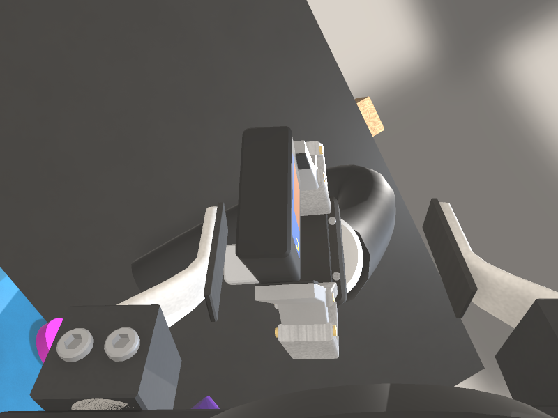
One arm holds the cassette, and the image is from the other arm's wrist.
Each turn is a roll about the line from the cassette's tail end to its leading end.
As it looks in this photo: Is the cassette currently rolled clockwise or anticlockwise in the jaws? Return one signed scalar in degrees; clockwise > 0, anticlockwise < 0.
3
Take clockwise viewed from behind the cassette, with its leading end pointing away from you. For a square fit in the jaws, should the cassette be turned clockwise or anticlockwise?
clockwise
